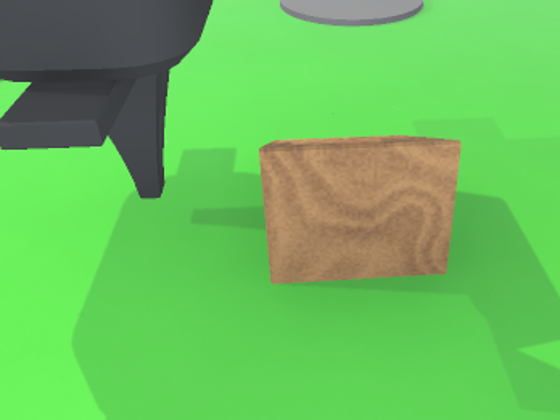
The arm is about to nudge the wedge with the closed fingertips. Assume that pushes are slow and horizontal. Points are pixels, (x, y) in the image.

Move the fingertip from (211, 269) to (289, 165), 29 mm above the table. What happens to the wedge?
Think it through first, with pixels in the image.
In the image, it goes mostly up.
The center of mass is at (351, 182). Projected to the push's height, it's at (351, 143).
The push's line passes left of the center of mass.
Pushing up, left of the center of mass, turns it clockwise.
Answer: It slides, and turns clockwise by about 15° (seen from above).
